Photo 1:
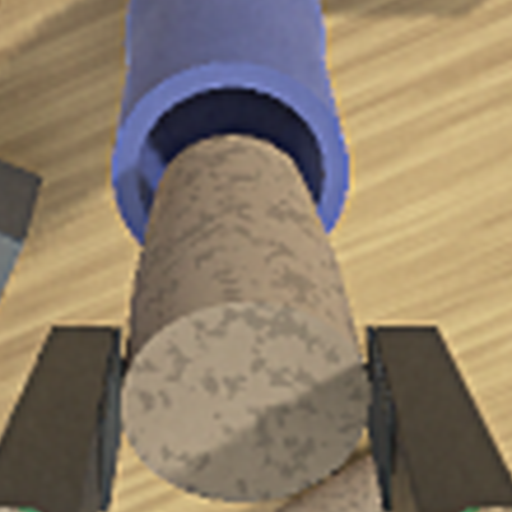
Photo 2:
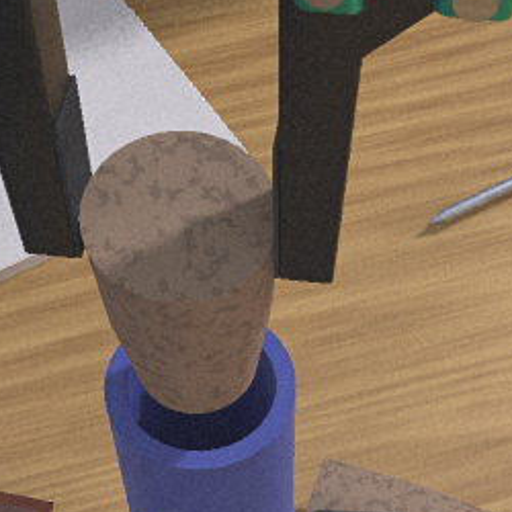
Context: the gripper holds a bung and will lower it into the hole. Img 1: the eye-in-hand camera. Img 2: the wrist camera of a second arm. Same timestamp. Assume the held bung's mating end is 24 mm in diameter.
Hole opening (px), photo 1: (230, 176)
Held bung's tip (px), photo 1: (231, 203)
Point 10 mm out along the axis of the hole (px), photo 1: (231, 206)
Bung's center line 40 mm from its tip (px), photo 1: (245, 397)
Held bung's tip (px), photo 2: (196, 357)
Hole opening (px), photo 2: (200, 384)
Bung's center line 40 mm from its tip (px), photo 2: (180, 220)
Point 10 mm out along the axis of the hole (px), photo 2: (197, 350)
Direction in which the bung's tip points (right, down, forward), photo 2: [-0.03, 0.36, 0.93]
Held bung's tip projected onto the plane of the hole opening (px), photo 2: (199, 386)
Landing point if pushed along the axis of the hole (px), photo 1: (230, 178)
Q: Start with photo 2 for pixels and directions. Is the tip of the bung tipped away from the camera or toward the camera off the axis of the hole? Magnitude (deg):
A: Away, 7°
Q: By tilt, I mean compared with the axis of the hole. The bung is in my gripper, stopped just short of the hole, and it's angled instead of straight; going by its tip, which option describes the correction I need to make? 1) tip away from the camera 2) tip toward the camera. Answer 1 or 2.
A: 2
